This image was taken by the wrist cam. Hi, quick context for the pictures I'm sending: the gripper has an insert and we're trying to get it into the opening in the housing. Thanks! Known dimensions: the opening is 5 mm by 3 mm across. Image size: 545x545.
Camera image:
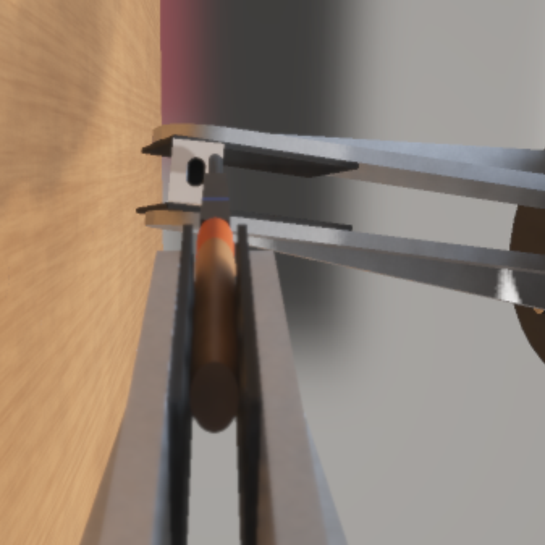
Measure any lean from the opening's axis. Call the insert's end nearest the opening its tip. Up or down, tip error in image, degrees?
Up 25°
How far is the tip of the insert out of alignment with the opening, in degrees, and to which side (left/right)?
3 degrees, right
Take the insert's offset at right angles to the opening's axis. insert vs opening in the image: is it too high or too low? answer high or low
high
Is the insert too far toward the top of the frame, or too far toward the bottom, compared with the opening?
Too far toward the top
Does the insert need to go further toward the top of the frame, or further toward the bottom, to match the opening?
Further toward the bottom
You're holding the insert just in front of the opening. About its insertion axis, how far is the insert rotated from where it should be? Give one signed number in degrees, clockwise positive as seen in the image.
-6°
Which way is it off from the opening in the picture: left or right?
Right
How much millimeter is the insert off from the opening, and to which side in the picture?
3.4 mm to the right
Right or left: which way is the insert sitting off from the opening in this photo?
right
